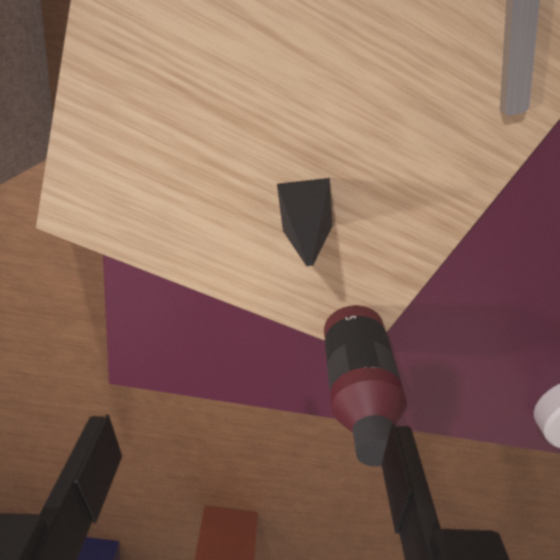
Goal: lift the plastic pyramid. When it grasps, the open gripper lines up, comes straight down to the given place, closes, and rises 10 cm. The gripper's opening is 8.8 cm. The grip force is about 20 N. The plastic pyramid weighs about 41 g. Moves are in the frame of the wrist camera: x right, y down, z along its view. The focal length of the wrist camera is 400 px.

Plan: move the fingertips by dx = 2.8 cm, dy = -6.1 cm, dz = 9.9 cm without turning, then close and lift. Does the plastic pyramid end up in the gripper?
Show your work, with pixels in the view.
Open fingertips: (236, 262) and (389, 267)
Their height above the table: 8.0 cm
Way in: clear.
The fingers overlap it by 0.4 cm from their tips.
Width at the pads: 0.5 cm
Once gripped, the pads press on it about 10° from head-on.
Weight: about 41 g
Center of mass: (306, 218), 0.0 cm horizontally from the middle of where it's gripped
The pads can hold that.
Answer: Yes.

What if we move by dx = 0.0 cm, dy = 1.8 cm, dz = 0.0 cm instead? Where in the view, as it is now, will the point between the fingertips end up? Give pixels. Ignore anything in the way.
(250, 495)

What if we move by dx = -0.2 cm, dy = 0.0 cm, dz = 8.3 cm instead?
(258, 378)

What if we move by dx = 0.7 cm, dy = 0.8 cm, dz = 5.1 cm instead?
(273, 411)

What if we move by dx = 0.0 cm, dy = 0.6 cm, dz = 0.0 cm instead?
(250, 459)
